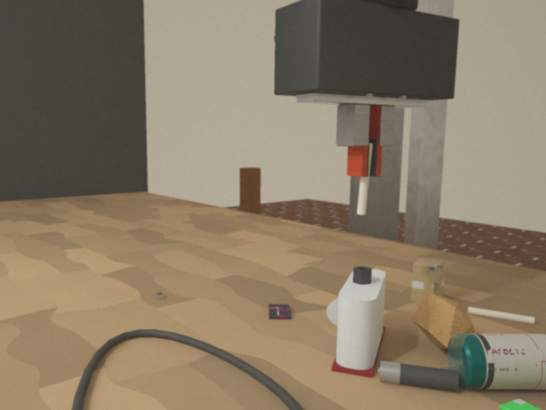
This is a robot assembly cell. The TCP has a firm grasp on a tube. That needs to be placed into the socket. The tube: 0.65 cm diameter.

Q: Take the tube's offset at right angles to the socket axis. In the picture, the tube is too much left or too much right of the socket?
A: Too much left
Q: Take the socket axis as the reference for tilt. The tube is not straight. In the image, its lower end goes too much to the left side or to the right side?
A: left
